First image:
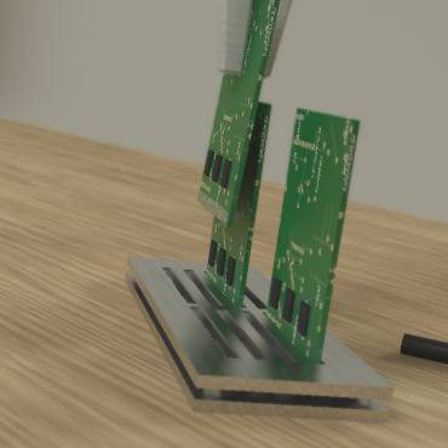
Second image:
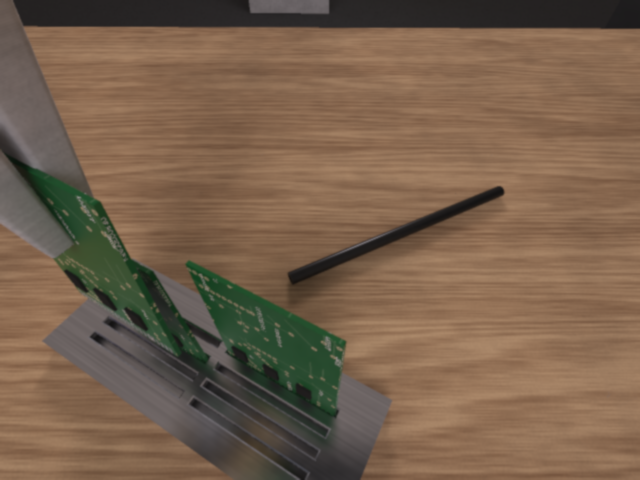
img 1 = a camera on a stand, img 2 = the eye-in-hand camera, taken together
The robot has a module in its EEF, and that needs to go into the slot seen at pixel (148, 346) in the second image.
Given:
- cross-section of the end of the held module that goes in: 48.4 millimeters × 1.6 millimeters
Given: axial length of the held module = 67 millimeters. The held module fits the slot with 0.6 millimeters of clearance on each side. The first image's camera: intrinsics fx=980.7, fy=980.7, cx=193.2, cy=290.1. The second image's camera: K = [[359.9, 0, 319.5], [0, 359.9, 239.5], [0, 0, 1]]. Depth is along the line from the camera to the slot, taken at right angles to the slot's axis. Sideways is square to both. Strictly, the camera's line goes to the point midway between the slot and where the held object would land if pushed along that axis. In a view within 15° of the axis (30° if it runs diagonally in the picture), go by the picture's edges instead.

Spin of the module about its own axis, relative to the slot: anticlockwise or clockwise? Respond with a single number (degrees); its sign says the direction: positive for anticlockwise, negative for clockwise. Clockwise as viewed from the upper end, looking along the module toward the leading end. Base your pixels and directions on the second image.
-1
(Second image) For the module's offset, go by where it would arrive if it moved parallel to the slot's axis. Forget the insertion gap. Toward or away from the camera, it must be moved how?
Away from the camera
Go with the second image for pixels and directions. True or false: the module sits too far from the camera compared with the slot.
False
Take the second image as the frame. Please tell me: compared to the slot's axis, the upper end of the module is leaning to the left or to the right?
right
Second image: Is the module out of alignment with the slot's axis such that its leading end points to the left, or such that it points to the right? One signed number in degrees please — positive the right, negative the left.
-4
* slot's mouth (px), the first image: (201, 286)
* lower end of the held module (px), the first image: (213, 213)
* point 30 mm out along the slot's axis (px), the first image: (213, 195)
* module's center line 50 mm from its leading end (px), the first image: (246, 55)
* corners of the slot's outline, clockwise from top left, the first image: (183, 269), (191, 270), (221, 305), (212, 304)
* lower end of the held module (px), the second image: (128, 321)
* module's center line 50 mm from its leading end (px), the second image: (59, 220)
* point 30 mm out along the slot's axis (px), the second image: (116, 311)
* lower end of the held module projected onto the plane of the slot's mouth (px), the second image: (153, 349)
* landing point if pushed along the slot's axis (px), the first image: (203, 288)
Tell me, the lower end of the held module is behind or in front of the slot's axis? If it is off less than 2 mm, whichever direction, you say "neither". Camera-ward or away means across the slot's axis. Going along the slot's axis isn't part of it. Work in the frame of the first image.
in front
